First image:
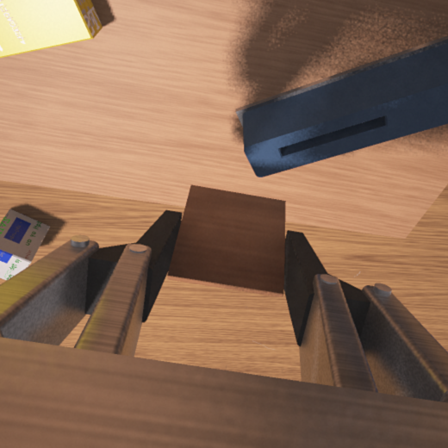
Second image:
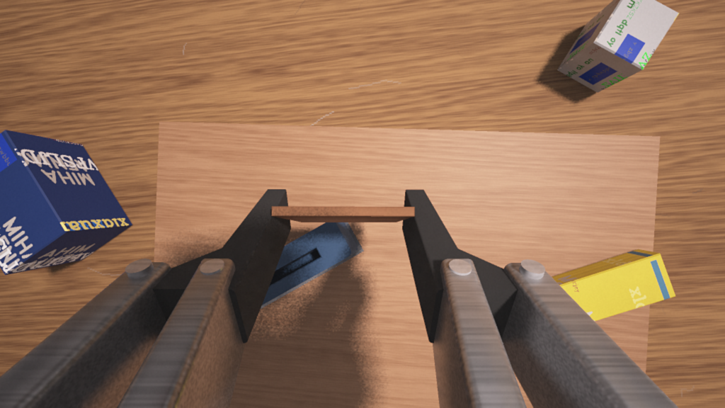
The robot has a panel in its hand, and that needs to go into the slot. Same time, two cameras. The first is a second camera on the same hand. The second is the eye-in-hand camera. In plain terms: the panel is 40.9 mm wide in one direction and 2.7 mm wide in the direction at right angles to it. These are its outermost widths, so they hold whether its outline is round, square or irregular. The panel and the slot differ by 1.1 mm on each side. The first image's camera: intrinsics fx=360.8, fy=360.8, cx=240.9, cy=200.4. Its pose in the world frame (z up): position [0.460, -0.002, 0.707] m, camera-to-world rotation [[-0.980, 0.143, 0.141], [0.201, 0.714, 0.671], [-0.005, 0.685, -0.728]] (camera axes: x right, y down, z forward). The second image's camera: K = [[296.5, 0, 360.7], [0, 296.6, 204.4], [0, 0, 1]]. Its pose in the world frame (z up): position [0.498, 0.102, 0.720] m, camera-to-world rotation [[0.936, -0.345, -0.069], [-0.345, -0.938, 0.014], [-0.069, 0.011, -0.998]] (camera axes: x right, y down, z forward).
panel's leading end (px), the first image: [238, 194]
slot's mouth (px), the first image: [331, 137]
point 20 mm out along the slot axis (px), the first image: [341, 171]
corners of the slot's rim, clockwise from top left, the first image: [279, 149], [385, 116], [386, 126], [282, 157]
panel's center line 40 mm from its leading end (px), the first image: [226, 277]
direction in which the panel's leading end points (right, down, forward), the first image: [0.10, -0.75, 0.65]
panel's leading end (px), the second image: [348, 219]
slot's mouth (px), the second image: [279, 274]
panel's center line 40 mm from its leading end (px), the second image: [343, 212]
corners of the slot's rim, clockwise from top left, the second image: [239, 291], [315, 247], [320, 256], [243, 300]
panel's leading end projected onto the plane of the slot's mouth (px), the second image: [352, 219]
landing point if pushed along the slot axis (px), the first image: [237, 175]
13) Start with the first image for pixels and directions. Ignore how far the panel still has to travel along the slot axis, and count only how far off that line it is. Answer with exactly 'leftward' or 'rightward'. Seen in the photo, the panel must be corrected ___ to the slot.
rightward
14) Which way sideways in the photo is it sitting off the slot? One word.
left
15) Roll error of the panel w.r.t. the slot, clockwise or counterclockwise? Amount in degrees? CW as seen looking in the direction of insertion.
clockwise, 29°
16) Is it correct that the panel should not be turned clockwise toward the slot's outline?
Yes
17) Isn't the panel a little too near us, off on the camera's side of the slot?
No
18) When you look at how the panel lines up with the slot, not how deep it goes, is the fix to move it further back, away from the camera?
No
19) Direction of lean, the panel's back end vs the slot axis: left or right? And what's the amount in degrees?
left, 7°
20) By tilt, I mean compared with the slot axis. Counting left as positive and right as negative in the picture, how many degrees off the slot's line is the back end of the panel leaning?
7°
